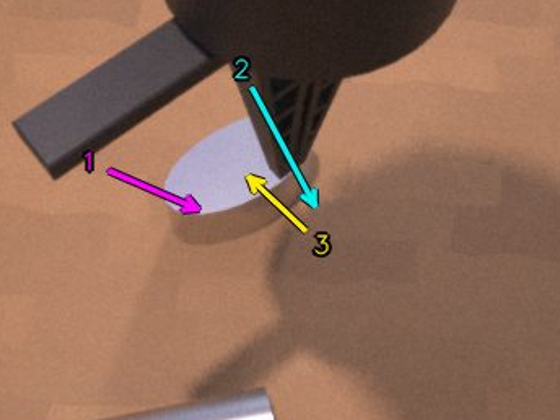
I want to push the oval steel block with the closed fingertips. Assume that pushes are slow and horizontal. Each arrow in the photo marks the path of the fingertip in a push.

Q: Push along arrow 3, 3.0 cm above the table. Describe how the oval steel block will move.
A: It slides along with almost no turn.
